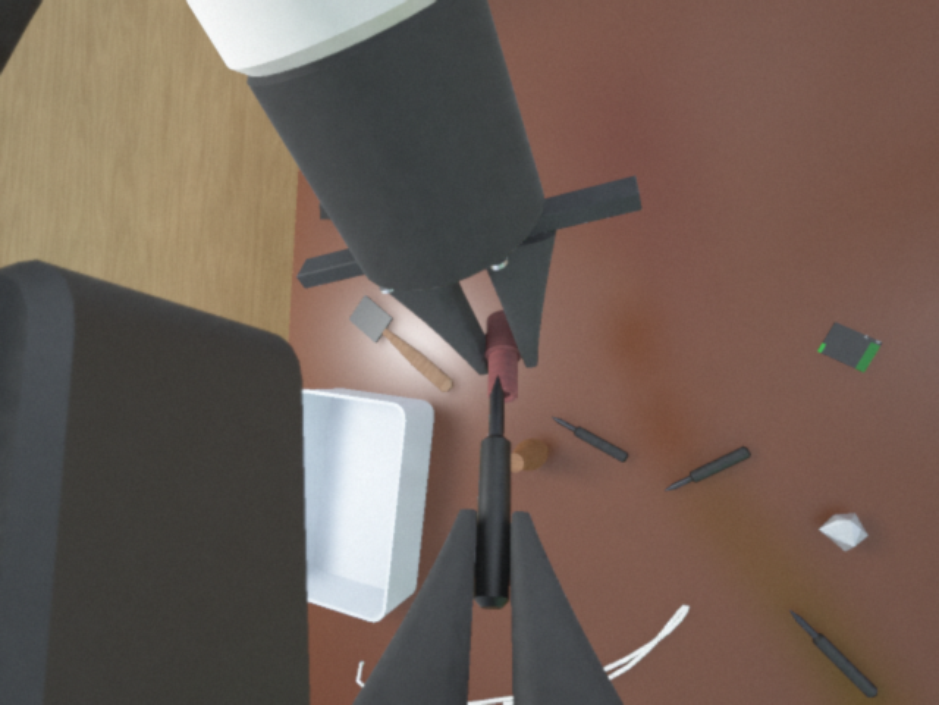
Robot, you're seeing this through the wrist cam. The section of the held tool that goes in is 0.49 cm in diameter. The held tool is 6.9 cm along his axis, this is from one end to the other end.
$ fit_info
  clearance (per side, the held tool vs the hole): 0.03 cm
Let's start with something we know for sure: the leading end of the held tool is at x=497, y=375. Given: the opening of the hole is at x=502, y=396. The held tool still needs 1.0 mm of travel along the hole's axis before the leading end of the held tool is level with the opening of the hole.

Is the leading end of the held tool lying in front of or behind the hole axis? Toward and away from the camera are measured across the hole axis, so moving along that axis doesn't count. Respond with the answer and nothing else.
In front
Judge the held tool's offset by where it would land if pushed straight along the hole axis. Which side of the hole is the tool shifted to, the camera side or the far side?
The camera side, 15.5 mm.
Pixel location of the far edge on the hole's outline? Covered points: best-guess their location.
x=502, y=400
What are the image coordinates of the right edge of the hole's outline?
x=510, y=396
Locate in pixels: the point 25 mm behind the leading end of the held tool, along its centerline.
x=495, y=447
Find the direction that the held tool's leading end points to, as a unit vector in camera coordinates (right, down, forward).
[0.04, -0.82, 0.56]
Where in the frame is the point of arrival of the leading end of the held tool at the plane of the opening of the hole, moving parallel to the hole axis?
x=497, y=373
